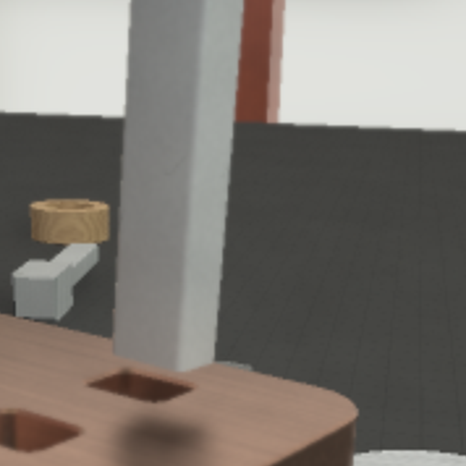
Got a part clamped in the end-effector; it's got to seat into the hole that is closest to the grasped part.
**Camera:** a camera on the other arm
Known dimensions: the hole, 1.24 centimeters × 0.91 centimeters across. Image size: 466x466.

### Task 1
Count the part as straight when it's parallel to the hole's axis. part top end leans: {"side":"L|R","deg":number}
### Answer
{"side":"R","deg":3}
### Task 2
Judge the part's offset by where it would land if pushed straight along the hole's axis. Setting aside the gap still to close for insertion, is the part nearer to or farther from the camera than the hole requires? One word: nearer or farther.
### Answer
nearer
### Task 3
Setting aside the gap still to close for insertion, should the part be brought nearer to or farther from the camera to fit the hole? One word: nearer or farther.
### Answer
farther
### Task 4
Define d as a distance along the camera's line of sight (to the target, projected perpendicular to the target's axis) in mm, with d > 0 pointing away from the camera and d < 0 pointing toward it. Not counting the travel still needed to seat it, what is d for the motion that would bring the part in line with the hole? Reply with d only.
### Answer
4.3
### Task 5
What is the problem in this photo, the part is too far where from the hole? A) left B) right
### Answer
B
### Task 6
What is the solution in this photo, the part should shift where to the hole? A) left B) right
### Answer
A
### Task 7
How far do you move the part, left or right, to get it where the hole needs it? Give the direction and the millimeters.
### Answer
2.8 mm left
